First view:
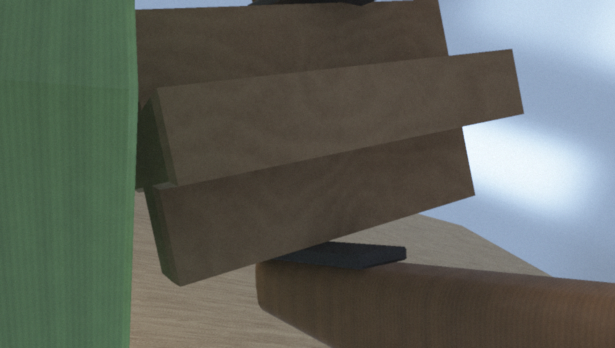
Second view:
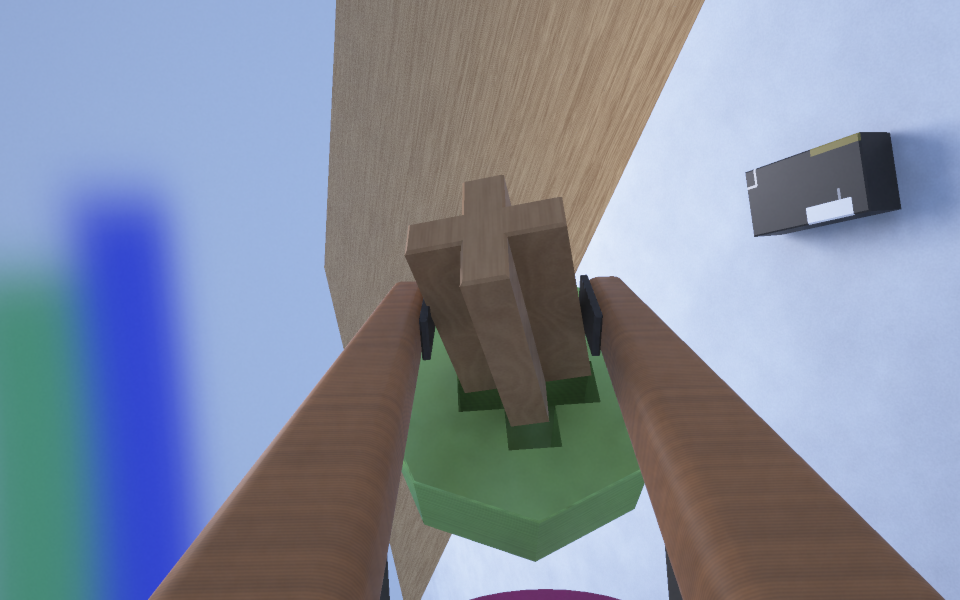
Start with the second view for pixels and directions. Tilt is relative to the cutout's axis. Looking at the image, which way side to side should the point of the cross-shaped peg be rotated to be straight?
Left
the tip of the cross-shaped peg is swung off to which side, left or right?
right
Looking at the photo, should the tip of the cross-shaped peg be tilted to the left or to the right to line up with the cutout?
To the left.
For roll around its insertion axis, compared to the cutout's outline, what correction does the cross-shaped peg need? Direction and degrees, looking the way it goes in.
Counterclockwise 3°
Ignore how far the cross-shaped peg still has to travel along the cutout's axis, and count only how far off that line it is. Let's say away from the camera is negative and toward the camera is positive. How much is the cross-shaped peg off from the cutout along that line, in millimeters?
-2.1 mm
